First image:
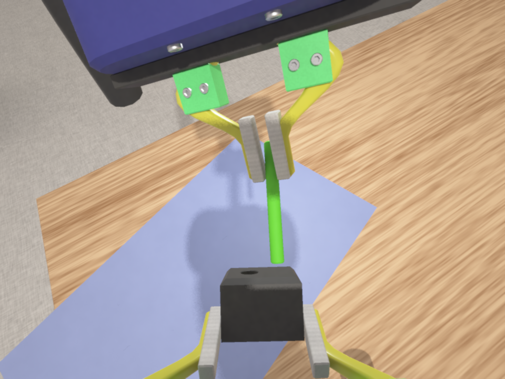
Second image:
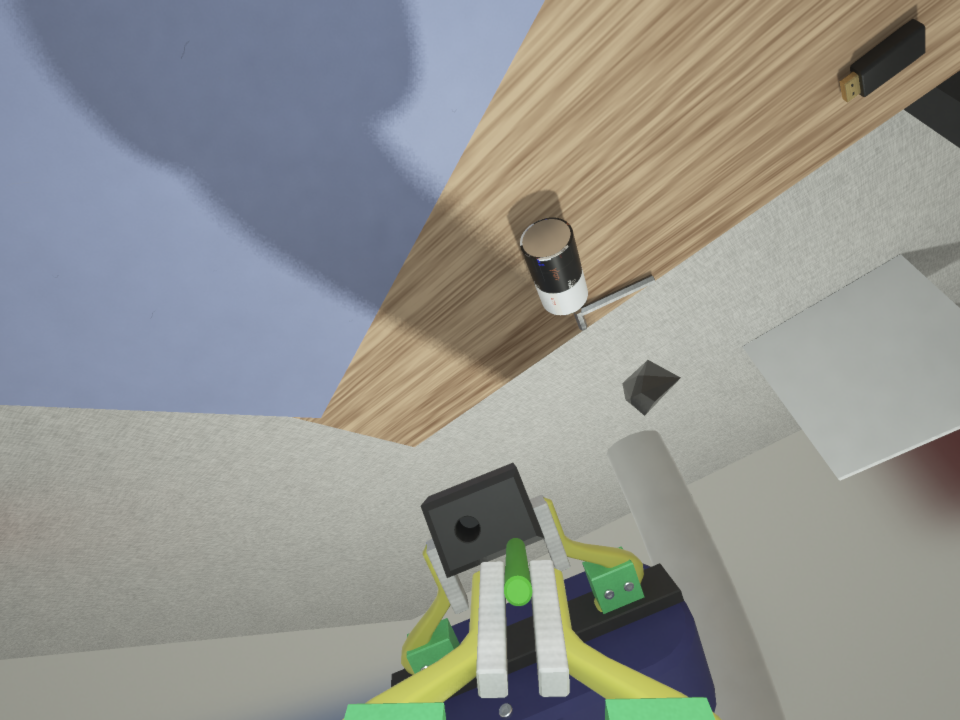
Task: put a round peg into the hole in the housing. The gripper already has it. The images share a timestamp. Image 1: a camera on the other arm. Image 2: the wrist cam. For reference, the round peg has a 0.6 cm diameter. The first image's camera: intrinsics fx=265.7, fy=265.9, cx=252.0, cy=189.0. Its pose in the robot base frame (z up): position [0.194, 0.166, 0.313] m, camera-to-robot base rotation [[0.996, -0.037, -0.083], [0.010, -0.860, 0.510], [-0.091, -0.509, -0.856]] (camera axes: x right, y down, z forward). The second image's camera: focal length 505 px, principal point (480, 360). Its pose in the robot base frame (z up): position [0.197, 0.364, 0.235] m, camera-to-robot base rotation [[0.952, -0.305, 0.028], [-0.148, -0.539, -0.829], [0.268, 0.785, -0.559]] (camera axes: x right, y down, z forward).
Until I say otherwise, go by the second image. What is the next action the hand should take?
Swing the round peg's tail end 3° right and 4° down in the image, pivoting on its leading end. Shift the round peg 15.5 mm left and 4.3 mm up in the image. Then guide it straight in.
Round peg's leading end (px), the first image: (277, 263)
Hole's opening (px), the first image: (249, 272)
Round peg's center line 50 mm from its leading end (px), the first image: (270, 152)
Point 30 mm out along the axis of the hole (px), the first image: (247, 208)
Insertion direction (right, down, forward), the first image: [0.03, 1.00, -0.07]
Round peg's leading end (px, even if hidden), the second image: (515, 547)
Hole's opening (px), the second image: (467, 529)
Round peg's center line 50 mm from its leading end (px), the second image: (517, 585)
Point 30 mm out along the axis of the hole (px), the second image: (463, 551)
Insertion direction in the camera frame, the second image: [0.01, 0.13, 0.99]
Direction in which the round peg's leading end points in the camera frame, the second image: [0.06, 0.20, 0.98]
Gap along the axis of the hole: 5.9 mm
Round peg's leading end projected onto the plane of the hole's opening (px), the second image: (514, 543)
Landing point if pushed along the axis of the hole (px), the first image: (278, 276)

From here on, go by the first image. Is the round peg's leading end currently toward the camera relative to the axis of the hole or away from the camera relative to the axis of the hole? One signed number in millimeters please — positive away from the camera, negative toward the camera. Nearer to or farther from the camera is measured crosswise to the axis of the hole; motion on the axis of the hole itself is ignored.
-9.6

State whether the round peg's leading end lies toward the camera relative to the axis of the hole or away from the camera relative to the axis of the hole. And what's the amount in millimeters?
Toward, 9.6 mm
